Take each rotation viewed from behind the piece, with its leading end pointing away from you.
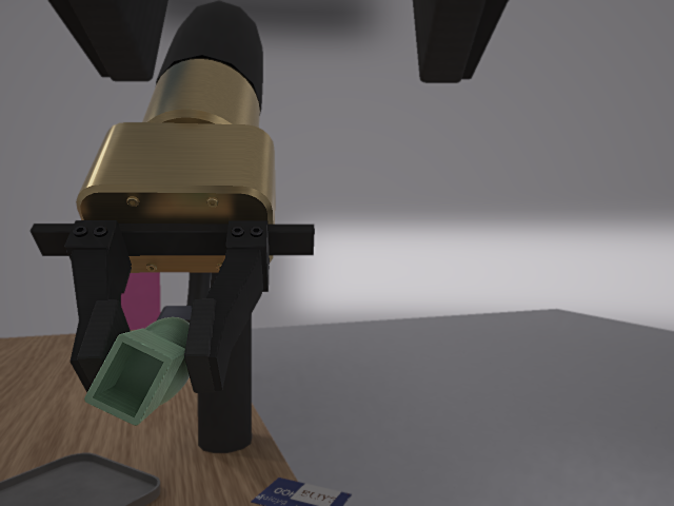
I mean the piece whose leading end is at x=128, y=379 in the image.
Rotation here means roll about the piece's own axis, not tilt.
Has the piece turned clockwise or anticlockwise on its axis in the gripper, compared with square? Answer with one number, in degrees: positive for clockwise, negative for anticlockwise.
-27
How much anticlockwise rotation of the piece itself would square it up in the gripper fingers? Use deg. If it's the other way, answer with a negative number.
-27
